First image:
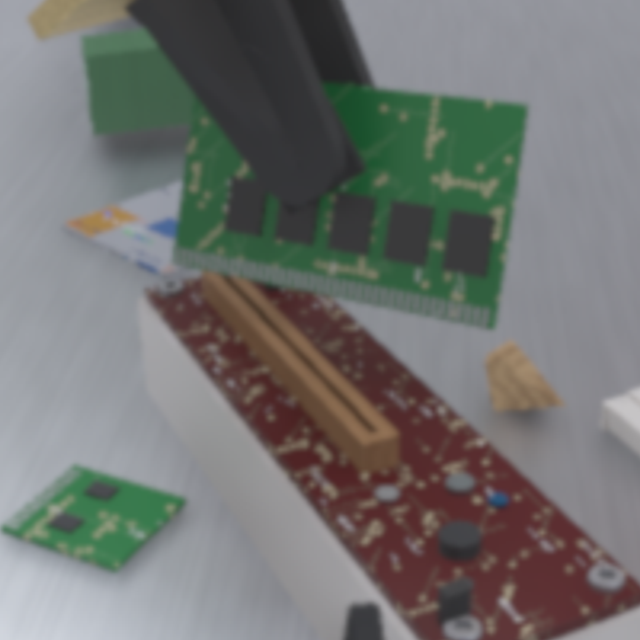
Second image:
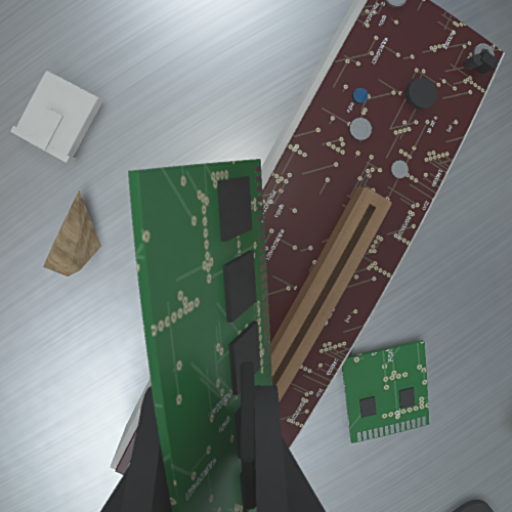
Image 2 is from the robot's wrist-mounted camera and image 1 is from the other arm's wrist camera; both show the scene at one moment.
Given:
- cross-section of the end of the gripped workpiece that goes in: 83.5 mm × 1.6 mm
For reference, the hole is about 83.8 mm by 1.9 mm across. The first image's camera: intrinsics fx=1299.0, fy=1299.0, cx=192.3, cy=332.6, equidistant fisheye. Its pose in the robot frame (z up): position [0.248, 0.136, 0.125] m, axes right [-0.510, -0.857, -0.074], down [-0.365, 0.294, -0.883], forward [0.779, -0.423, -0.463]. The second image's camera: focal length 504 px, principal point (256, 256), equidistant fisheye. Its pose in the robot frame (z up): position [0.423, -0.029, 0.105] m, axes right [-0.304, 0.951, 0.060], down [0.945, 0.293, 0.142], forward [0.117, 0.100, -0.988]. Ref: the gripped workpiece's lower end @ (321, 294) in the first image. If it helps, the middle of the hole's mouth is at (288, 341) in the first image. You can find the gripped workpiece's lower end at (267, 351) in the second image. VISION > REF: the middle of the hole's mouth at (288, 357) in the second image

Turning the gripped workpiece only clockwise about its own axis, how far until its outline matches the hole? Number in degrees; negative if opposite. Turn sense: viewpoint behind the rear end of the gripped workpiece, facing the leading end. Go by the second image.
31
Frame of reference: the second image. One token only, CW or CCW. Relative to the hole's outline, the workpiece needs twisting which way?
CW
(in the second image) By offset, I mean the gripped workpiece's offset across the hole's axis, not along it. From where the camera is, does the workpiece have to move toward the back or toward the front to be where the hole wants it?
back
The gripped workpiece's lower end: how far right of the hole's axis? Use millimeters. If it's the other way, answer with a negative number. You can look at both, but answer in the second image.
-4
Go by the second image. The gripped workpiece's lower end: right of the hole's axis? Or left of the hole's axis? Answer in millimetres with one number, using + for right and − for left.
-4
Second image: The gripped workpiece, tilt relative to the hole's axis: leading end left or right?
right
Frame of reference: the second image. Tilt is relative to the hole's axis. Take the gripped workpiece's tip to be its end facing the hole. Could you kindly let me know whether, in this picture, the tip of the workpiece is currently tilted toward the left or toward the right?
The tip is tilted toward the right.
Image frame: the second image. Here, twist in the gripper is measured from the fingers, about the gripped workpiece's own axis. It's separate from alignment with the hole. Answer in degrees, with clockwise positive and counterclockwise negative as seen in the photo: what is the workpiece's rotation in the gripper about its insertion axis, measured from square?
-3°
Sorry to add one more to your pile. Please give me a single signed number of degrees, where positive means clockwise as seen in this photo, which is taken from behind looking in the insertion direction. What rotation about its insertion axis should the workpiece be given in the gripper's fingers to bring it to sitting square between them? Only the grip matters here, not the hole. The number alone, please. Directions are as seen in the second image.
3
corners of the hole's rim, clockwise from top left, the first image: (218, 274), (225, 272), (375, 427), (366, 429)
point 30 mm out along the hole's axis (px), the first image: (282, 216)
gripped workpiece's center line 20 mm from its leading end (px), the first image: (334, 203)
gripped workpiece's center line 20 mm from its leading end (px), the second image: (234, 391)
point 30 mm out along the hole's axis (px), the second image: (307, 409)
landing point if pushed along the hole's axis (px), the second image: (264, 337)
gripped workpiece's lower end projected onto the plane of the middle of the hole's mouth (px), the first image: (322, 337)
